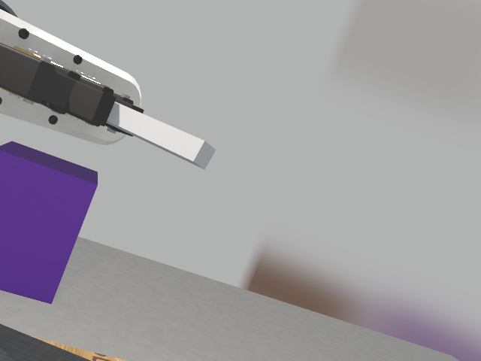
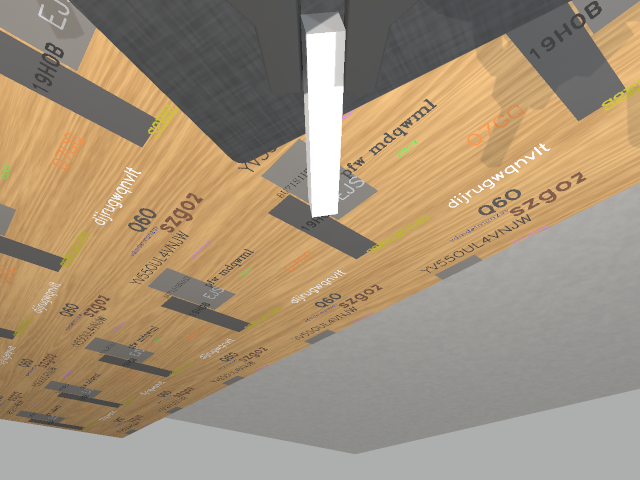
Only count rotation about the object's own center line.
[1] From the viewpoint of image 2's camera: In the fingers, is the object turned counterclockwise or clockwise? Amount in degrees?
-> Counterclockwise, 10°
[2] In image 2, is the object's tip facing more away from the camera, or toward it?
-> Away
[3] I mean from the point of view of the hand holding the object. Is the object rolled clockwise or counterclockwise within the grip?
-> Counterclockwise
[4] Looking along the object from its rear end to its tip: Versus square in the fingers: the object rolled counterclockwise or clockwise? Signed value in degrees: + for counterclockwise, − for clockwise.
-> +10
